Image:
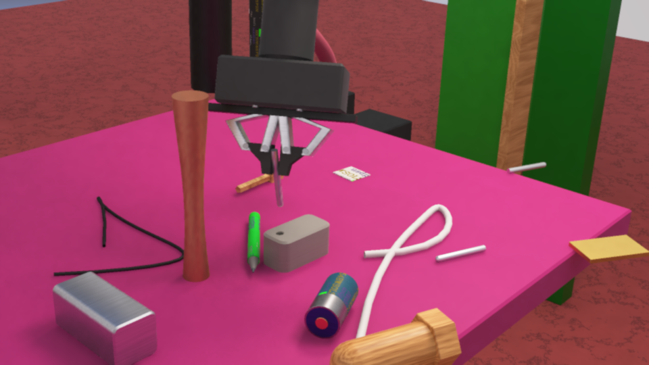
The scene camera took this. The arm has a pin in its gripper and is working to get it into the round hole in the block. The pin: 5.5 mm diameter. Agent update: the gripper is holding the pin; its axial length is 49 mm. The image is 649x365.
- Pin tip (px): [280, 206]
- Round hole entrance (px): [279, 233]
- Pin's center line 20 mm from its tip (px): [277, 184]
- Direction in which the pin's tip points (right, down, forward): [0.07, 0.89, 0.45]
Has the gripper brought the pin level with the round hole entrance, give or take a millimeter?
No
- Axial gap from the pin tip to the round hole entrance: 22 mm
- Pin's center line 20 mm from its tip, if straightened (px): [280, 183]
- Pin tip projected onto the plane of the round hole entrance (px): [280, 231]
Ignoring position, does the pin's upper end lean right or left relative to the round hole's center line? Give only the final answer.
Left
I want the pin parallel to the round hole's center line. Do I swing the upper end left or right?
Right
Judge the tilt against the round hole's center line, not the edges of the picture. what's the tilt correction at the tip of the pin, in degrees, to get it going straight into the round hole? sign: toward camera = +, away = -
+3°
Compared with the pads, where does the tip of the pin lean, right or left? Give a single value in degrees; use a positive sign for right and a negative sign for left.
5
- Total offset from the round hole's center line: 2 mm
